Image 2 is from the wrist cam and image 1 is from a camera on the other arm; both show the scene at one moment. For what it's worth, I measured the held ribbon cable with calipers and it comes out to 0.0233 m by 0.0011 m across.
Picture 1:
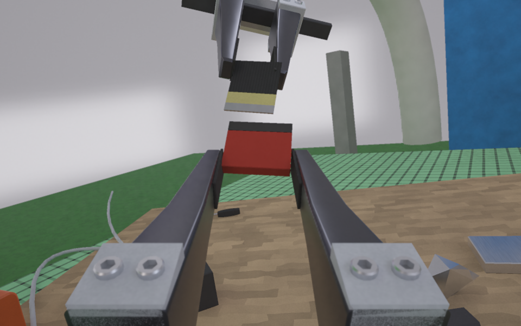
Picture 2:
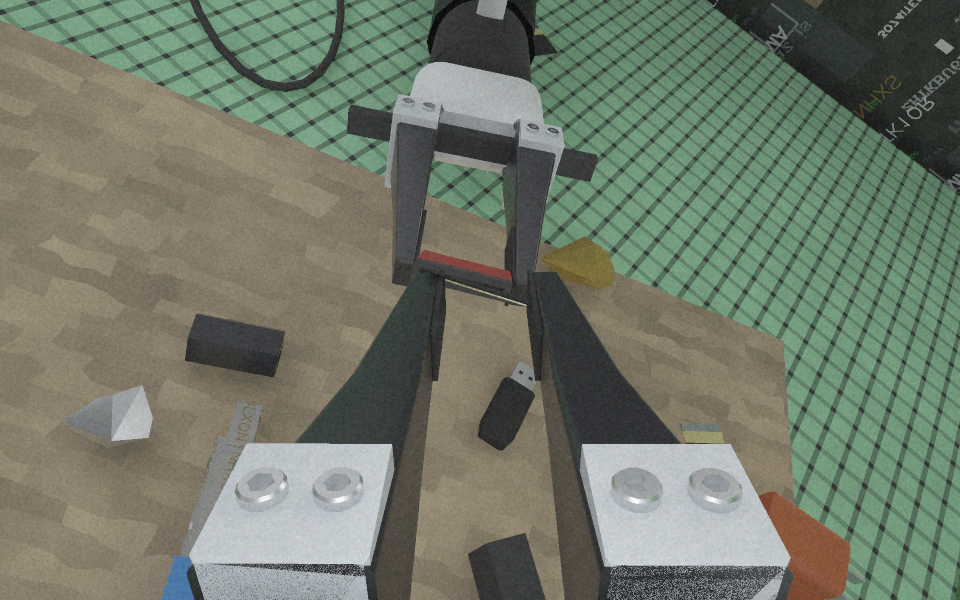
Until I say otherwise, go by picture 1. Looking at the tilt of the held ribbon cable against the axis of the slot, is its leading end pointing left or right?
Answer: Left

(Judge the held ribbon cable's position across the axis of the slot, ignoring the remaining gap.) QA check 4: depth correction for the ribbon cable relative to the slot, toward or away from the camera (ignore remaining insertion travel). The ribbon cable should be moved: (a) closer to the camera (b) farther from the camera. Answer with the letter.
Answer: a

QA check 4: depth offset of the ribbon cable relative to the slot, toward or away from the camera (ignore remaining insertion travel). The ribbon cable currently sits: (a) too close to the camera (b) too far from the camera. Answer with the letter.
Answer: b

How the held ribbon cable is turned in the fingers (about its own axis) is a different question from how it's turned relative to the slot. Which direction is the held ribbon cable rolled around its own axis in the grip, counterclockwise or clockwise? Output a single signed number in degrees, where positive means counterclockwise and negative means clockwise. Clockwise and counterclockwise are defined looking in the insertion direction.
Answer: -18

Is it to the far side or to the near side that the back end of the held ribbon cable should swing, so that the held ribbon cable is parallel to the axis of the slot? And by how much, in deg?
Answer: Far side, 12 degrees

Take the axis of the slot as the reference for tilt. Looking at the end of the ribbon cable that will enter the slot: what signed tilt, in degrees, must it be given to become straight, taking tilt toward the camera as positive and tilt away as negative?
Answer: 12°

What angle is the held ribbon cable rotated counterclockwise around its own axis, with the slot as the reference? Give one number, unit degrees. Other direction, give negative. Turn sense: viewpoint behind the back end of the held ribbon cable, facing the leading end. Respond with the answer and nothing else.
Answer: -3

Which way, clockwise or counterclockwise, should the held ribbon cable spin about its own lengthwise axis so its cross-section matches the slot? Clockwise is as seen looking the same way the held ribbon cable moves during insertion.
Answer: Counterclockwise

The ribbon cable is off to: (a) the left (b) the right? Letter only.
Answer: a
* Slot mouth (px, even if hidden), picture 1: (261, 126)
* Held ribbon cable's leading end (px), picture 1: (248, 111)
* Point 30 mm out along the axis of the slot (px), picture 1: (266, 80)
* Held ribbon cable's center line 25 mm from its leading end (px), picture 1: (257, 67)
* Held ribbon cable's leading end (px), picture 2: (484, 291)
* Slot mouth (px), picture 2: (461, 281)
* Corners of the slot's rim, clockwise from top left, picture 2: (420, 268), (503, 289), (502, 294), (419, 273)
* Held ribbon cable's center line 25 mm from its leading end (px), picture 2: (479, 286)
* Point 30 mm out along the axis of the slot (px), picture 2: (454, 302)
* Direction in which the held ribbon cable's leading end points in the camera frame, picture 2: [0.06, 0.02, 1.00]
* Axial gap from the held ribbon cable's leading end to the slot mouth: 8.2 mm
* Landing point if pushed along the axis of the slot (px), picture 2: (484, 286)
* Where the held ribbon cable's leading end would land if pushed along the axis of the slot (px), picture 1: (246, 125)

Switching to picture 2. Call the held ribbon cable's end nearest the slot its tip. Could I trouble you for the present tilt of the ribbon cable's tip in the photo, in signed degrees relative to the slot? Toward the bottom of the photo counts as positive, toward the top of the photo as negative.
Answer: +13°

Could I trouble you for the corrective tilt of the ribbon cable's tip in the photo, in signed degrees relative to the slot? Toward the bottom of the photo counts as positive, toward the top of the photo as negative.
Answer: -13°
